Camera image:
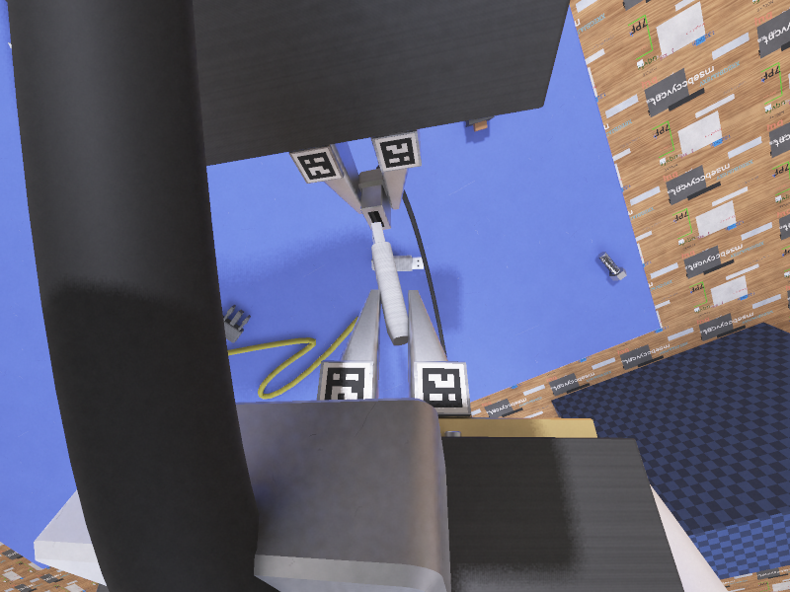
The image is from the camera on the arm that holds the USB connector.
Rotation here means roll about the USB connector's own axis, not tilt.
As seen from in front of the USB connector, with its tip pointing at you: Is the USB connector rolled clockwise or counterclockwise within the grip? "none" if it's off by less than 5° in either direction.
none
